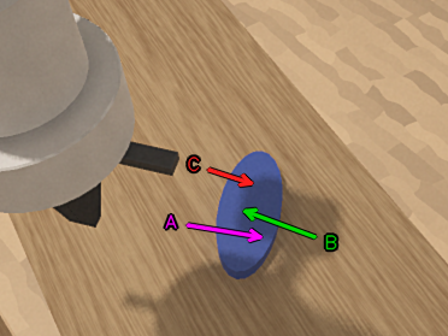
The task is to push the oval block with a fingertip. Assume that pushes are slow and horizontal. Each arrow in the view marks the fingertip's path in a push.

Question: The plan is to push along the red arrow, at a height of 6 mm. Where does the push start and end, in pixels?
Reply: From (209, 169) to (250, 183)

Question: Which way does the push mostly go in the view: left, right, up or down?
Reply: right

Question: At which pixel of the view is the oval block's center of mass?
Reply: (249, 211)

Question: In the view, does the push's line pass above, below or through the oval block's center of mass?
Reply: Above it

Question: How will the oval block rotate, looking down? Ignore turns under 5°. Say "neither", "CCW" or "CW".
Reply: CW
